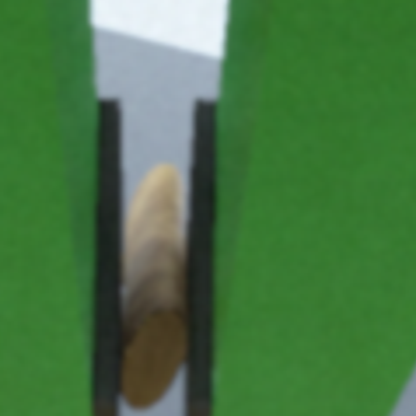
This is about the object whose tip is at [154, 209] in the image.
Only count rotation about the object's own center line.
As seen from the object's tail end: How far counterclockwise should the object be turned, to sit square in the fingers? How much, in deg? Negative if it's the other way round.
18
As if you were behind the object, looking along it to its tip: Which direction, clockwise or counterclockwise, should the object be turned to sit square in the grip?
counterclockwise
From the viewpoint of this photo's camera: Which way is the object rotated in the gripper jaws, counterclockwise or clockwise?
clockwise
